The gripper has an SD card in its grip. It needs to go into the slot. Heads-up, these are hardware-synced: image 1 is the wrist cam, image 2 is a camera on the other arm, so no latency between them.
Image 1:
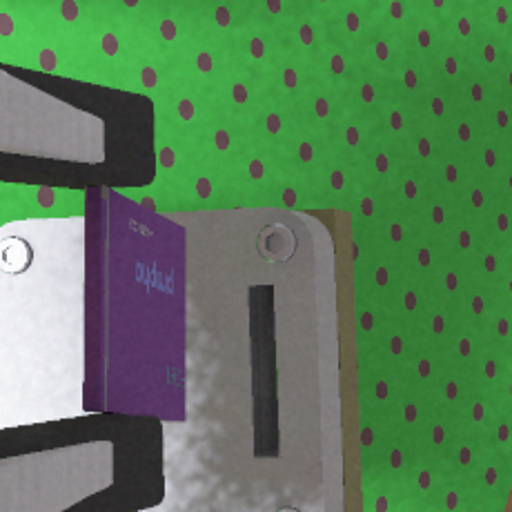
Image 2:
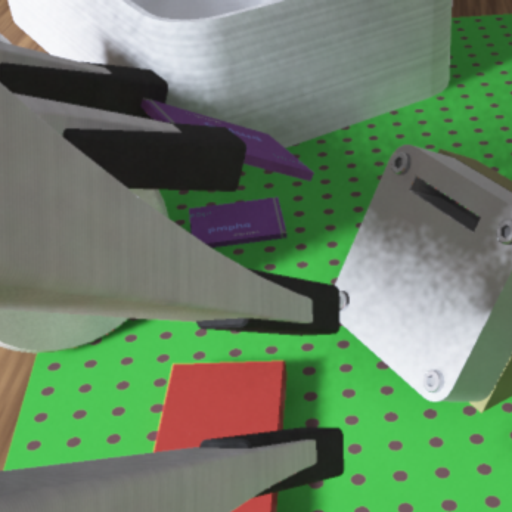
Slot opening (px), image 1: (263, 371)
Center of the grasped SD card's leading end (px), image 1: (178, 324)
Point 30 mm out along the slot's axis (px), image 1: (213, 382)
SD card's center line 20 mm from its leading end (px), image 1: (127, 308)
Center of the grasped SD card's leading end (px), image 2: (289, 157)
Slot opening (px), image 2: (443, 203)
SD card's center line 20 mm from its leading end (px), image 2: (211, 135)
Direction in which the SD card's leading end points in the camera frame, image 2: [0.80, 0.09, 0.60]
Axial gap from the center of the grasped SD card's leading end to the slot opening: 4.53 cm
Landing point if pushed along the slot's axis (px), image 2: (423, 191)
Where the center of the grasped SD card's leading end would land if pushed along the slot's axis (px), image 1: (260, 318)
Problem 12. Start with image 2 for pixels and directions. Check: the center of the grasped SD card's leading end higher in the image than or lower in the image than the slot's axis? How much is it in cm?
0.17 cm higher
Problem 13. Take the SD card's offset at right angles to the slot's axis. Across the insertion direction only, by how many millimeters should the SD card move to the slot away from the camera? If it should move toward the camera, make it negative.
-7.8 mm
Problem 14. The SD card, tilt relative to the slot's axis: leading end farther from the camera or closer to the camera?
Closer
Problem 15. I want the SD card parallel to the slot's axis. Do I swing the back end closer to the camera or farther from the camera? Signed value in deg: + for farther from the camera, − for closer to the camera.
-6.5
